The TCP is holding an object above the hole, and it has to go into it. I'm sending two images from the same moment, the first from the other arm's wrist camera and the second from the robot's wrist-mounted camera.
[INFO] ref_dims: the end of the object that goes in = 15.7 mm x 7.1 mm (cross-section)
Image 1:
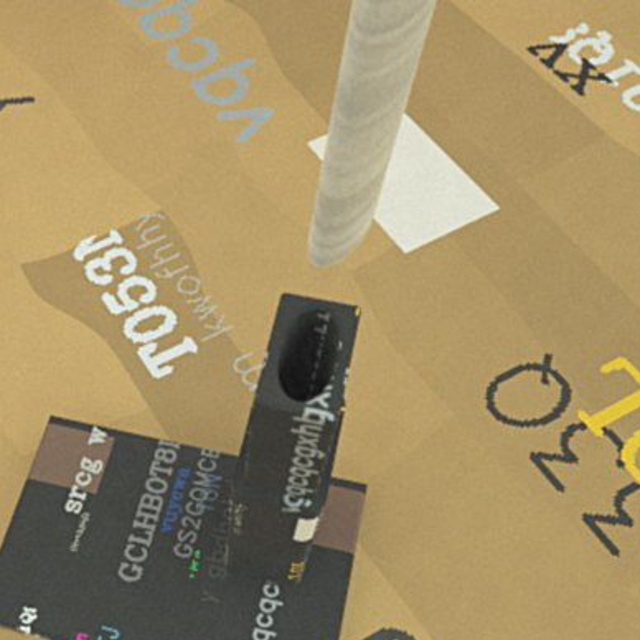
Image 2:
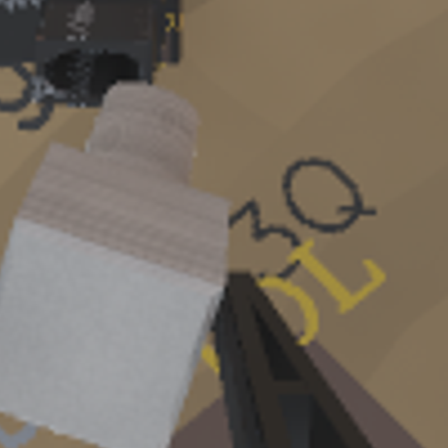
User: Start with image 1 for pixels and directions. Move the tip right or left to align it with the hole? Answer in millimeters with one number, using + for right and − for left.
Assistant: -0.7

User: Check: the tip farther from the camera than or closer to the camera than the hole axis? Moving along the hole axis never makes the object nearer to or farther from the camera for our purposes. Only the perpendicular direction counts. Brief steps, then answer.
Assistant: Image 1: tip at (341, 225), hole at (309, 352)
Image 2: tip at (153, 106), hole at (92, 73)
Let g be the gap along the axis, d the offset away from image 1's camera, and s the offset to the right in image 1
s ≈ 0.7 mm
In image 1 it looks 17.9 mm out along the axis: 0.59 g + 0.81 d = 17.9
In image 2 it looks 10.9 mm across the axis (right is positive): 0.97 d + 0.22 s = 10.9
Solving: g = 15.1 mm, d = 11.1 mm
Answer: farther

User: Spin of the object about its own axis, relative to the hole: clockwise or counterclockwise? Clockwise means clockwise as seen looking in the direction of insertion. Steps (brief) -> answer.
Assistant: Across its tip, its midline runs from (319, 215) to (364, 235)
Matched to the hole, that would run from (316, 220) to (367, 229)
So it's rolled about 17° clockwise
Answer: clockwise

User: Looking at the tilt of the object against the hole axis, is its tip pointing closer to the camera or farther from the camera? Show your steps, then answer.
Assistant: Tip at (341, 225)
30 mm back along its center line: (387, 35)
If it were straight, that would be at (387, 19)
The difference has a component of 14.2 px closer to the camera
At about 6.18 px/mm, that's 14.2 / 6.18 = 2.3 mm
Its tail end leans asin(2.3 / 30) = 4° that way, so its tip points farther from the camera
Answer: farther

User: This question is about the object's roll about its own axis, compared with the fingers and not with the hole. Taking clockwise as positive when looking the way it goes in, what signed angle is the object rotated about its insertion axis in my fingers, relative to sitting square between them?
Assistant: 16°

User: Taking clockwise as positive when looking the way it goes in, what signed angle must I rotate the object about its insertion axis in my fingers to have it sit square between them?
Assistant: -16°
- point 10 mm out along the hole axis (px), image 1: (318, 309)
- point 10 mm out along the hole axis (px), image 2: (88, 91)
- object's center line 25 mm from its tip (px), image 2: (136, 166)
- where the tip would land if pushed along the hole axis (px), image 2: (154, 78)
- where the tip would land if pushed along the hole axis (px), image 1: (326, 296)

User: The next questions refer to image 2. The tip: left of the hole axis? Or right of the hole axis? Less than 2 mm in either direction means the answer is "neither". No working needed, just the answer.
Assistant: right

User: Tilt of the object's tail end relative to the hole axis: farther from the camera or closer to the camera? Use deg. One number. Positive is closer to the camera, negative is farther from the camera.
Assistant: -1
